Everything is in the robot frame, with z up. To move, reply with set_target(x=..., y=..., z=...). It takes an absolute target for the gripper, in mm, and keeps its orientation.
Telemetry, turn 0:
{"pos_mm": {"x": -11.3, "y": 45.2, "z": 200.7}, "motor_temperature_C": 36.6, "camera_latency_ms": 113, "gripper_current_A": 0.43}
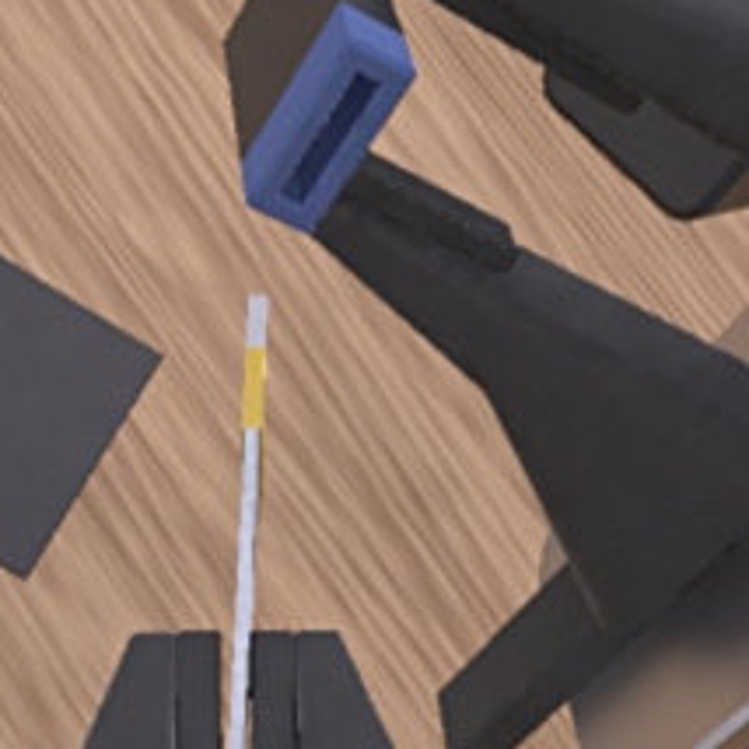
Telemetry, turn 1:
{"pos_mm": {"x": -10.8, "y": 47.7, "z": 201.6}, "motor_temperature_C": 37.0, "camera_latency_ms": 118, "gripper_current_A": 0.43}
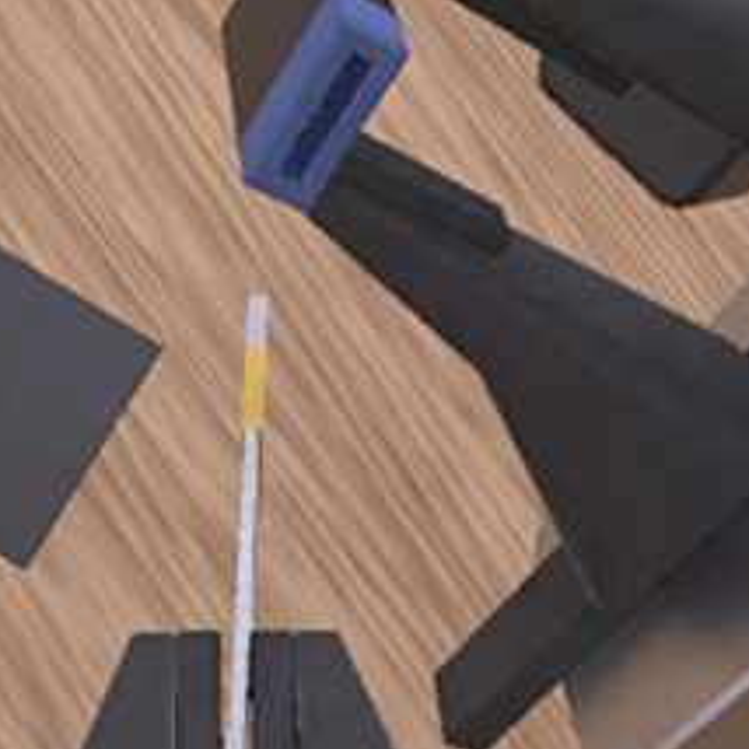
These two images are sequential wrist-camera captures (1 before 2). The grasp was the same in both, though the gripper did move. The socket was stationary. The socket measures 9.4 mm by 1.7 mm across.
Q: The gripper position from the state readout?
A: {"x": -10.8, "y": 47.7, "z": 201.6}
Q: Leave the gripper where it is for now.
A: set_target(x=-10.8, y=47.7, z=201.6)
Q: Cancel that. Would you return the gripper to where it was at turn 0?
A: set_target(x=-11.3, y=45.2, z=200.7)
